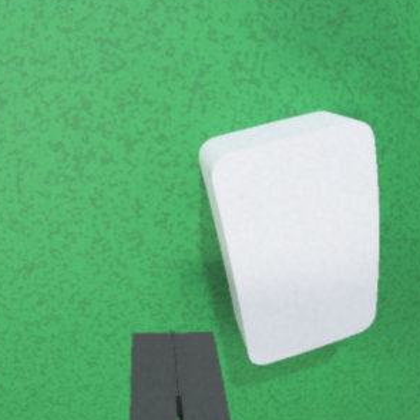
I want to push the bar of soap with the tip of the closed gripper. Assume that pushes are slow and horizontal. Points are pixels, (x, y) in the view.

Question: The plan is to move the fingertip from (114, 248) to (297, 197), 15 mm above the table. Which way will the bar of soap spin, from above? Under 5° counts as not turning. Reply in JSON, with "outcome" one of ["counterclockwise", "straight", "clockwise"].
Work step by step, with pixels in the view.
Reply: In the view, it goes mostly right.
The center of mass is at (298, 243).
The push's line passes above the center of mass.
Pushing right, above the center of mass, turns it clockwise.
Answer: {"outcome": "clockwise"}
